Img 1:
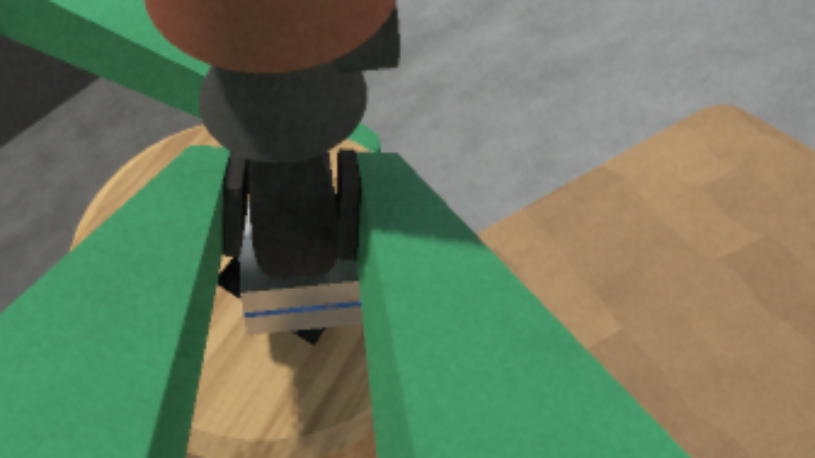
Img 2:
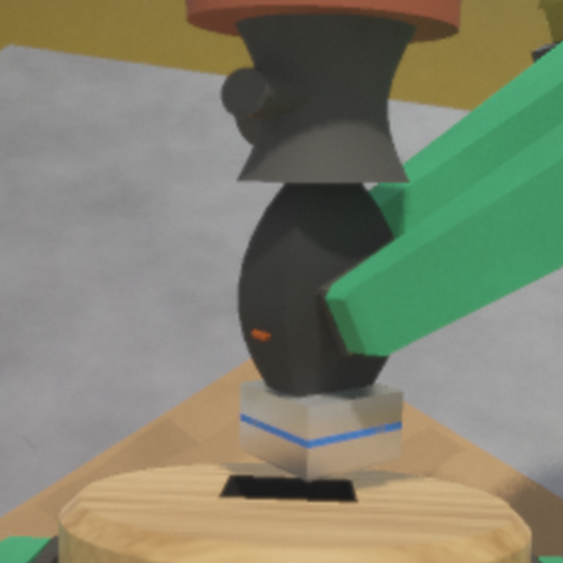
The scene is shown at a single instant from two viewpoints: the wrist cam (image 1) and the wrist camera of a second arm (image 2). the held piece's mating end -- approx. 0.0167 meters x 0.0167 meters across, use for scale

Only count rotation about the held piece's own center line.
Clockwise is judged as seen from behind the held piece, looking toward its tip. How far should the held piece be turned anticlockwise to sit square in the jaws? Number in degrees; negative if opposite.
-6
